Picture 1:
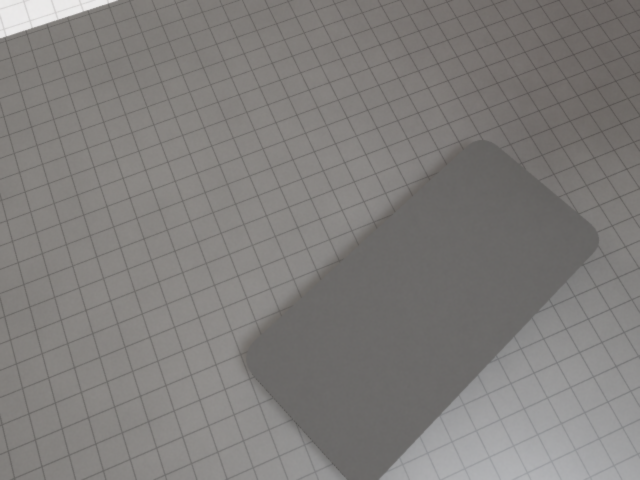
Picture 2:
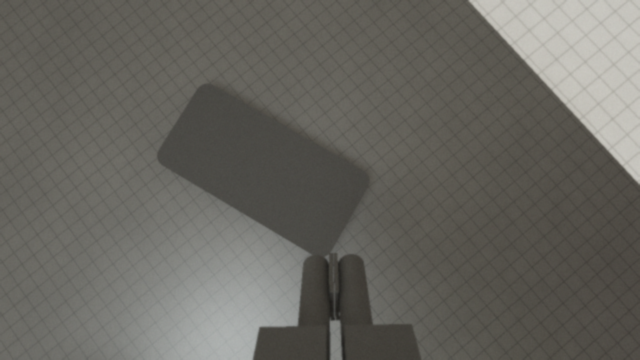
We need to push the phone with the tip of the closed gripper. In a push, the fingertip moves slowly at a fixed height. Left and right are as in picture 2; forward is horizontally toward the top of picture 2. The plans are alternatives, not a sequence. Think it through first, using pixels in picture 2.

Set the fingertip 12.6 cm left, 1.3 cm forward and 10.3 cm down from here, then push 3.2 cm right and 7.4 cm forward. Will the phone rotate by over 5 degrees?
Center of mass: (263, 168)
Path: (150, 233) to (200, 128)
Looking along the push, its line passes 5.3 cm left of the center of mass.
Pushing on the left turns it clockwise.
Answer: Yes.

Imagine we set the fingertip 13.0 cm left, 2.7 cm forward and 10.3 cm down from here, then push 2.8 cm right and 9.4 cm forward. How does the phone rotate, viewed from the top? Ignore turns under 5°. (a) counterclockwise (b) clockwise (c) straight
Center of mass: (263, 168)
Path: (145, 213) to (190, 82)
Looking along the push, its line passes 6.9 cm left of the center of mass.
Pushing on the left turns it clockwise.
Answer: b
